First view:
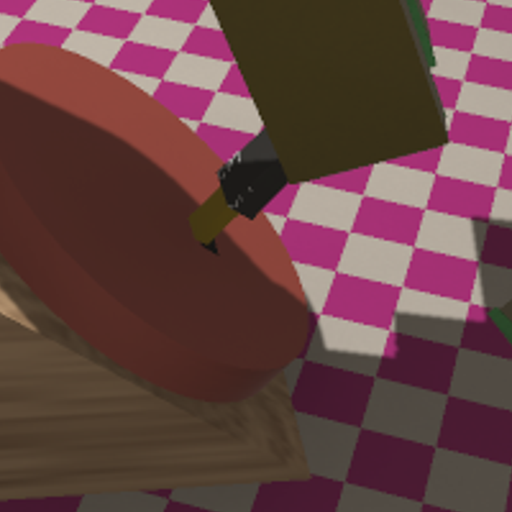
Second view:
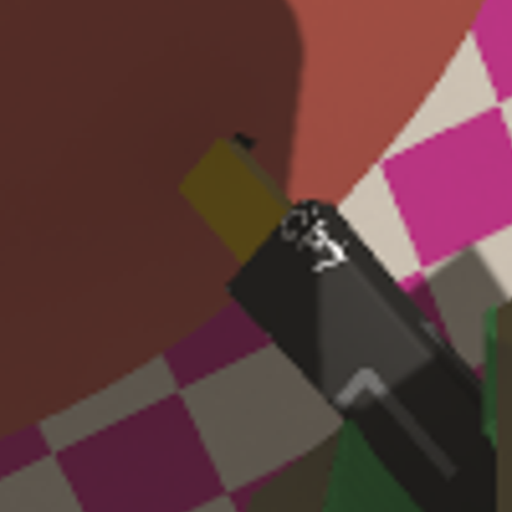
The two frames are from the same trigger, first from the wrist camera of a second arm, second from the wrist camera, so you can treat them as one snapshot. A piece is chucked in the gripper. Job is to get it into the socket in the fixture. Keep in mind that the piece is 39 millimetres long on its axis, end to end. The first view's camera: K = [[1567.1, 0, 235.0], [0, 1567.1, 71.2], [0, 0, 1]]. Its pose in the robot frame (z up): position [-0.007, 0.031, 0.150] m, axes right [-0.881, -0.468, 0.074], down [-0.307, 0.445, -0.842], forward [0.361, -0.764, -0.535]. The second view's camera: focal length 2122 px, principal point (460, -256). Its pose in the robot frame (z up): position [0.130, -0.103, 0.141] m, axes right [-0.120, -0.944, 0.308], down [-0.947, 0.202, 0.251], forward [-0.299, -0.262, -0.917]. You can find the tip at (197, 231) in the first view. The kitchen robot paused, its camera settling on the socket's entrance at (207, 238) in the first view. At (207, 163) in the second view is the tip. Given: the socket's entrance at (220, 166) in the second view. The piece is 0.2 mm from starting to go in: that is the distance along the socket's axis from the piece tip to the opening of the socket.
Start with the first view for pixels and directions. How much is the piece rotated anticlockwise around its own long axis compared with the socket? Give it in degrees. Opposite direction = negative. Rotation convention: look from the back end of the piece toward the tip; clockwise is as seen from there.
6
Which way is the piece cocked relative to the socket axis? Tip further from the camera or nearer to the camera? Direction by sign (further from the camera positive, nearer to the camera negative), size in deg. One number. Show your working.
If it were straight, the piece would be seen about 66° from end-on
It's seen about 67° from end-on
Its back end leans 67 - 66 = 1° further from the camera, so its tip points nearer to the camera
Answer: -1
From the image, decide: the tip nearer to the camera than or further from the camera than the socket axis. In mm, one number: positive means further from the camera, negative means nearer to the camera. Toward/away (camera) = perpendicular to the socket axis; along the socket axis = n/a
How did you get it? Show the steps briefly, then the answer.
The first view: tip at (197, 231), socket at (207, 238)
The second view: tip at (207, 163), socket at (220, 166)
Let g be the gap along the axis, d the offset away from the first view's camera, and s the offset downward in the first view
s ≈ -1.6 mm
In the first view it looks -0.3 mm out along the axis: 0.92 g + 0.4 d = -0.3
In the second view it looks -0.5 mm across the axis (right is positive): 0.93 d - 0.35 s = -0.5
Solving: g = 0.2 mm, d = -1.1 mm
Answer: -1.1
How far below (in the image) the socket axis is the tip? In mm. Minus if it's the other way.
-1.6
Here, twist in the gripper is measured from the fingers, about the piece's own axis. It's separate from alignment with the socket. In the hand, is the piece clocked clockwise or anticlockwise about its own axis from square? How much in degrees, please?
anticlockwise, 9 degrees
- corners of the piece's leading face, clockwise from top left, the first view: (187, 217), (199, 224), (206, 245), (194, 238)
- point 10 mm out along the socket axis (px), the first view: (256, 190)
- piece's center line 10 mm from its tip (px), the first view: (247, 183)
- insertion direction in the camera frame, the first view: [-0.66, 0.68, 0.32]
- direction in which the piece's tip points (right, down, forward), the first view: [-0.67, 0.67, 0.31]
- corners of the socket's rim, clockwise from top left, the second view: (236, 134), (255, 142), (203, 197), (184, 190)
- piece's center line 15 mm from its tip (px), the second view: (356, 335)
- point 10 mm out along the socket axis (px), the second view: (316, 277)
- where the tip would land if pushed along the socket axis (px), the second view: (205, 161)
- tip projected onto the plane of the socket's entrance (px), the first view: (196, 232)
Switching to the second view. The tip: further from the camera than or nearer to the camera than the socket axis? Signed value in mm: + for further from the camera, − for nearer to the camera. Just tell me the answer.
-1.9
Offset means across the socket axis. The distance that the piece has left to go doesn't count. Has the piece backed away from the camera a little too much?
No
